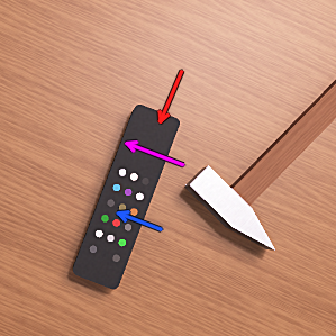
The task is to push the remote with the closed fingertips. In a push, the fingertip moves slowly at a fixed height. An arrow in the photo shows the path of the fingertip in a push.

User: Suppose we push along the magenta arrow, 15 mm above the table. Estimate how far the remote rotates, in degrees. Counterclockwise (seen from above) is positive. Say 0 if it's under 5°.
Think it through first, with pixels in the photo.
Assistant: The push goes from (182, 164) to (126, 143).
In the photo, it goes mostly left.
The center of mass is at (125, 196).
The push's line passes above the center of mass.
Pushing left, above the center of mass, turns it counterclockwise.
Answer: 27
